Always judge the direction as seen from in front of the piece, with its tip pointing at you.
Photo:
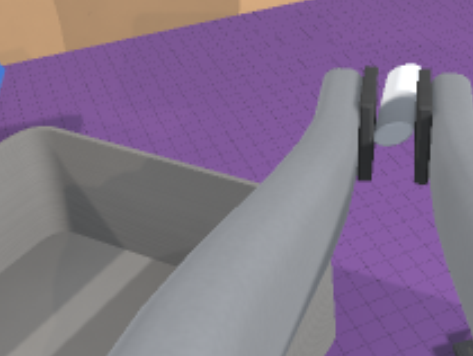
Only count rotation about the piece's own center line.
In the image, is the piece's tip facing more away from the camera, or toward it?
away
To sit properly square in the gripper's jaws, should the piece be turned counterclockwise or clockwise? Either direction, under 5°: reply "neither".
counterclockwise
